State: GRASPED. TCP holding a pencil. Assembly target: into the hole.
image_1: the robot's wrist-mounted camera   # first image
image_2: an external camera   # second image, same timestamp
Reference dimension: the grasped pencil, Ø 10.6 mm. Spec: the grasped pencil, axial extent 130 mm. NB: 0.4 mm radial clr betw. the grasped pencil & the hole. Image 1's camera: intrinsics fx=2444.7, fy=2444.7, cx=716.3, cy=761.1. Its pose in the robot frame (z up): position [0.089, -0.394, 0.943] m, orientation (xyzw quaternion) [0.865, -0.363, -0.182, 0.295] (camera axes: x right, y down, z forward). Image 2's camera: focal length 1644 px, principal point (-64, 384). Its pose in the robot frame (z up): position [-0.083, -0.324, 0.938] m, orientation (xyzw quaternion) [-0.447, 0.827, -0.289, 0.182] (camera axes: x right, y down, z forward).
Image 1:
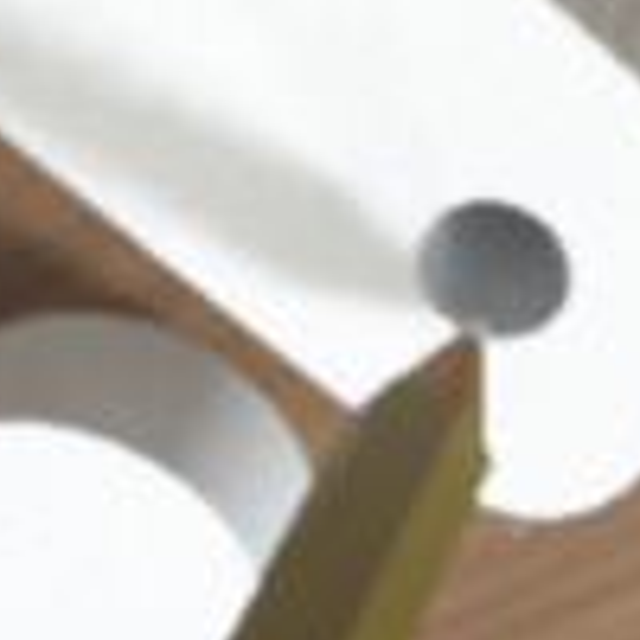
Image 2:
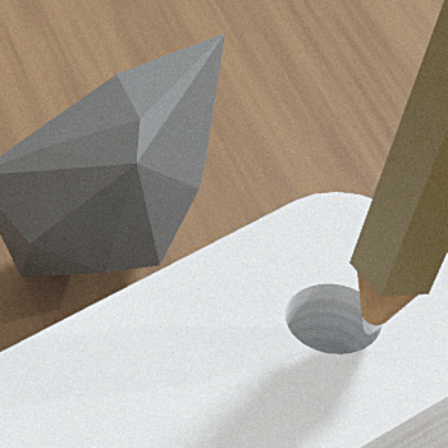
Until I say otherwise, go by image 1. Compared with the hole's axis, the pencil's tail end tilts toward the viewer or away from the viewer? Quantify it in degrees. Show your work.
If it were straight, the pencil would be seen about 32° from end-on
It's seen about 39° from end-on
Its tail end leans 39 - 32 = 7° away from the viewer, so its leading end points toward the viewer
Answer: Away, 7°

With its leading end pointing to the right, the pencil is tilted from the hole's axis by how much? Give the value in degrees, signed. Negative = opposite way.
5

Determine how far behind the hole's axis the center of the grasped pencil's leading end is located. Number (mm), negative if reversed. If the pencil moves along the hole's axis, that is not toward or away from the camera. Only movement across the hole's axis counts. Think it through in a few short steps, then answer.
Image 1: leading end at (479, 324), hole at (494, 271)
Image 2: leading end at (368, 330), hole at (333, 318)
Let g be the gap along the axis, d the offset away from image 1's camera, and s the offset to the right in image 1
s ≈ 0.2 mm
In image 1 it looks 3.9 mm out along the axis: 0.51 g + 0.86 d = 3.9
In image 2 it looks -0.7 mm out along the axis: 0.68 g - 0.22 d + 0.69 s = -0.7
Solving: g = 0.2 mm, d = 4.4 mm
Answer: 4.4

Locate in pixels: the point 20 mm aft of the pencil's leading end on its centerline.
(392, 496)

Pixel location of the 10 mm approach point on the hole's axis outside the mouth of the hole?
(468, 344)

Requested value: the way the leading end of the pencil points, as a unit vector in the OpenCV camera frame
[0.22, -0.69, 0.69]

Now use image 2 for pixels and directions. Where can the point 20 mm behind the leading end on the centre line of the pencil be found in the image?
(410, 226)

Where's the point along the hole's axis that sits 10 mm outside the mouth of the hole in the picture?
(345, 259)

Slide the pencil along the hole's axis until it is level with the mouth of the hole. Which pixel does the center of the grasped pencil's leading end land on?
(368, 332)

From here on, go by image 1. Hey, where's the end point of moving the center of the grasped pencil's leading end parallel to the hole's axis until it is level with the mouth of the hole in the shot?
(480, 322)
